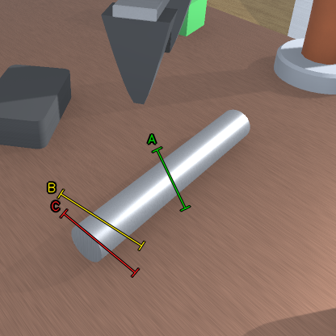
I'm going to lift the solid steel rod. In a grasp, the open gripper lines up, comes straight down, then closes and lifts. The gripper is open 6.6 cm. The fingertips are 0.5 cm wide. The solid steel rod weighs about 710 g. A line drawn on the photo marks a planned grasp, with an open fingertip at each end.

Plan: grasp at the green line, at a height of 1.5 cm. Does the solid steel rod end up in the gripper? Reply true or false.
false
